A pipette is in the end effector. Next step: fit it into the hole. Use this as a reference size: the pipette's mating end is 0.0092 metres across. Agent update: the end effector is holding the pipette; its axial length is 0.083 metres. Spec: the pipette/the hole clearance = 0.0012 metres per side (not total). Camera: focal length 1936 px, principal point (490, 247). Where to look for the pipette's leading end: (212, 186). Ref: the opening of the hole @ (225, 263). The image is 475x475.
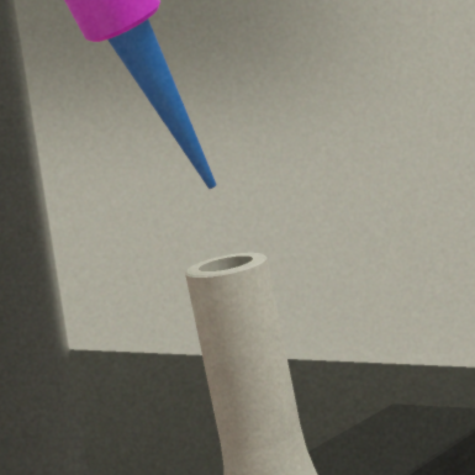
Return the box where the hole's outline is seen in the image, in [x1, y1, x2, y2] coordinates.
[198, 255, 253, 271]
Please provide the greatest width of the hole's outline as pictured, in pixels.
56
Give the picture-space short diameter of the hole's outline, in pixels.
12
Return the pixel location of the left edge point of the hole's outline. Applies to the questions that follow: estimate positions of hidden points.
(198, 269)
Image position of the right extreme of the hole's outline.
(253, 258)
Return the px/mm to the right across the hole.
4.8
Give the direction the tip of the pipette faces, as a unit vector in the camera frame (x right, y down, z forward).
[0.41, 0.84, 0.36]
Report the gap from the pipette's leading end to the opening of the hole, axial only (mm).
18.1
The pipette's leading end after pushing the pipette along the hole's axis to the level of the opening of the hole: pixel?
(230, 272)
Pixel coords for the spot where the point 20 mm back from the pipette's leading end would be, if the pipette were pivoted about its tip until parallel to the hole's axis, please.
(193, 89)
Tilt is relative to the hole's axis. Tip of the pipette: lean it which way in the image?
Left
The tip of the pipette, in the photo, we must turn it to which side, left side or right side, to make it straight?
left
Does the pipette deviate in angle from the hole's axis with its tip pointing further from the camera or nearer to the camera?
further
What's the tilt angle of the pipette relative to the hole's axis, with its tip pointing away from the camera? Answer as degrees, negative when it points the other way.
6
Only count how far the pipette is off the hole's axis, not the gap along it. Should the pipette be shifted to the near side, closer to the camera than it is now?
No
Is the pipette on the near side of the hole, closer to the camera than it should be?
Yes
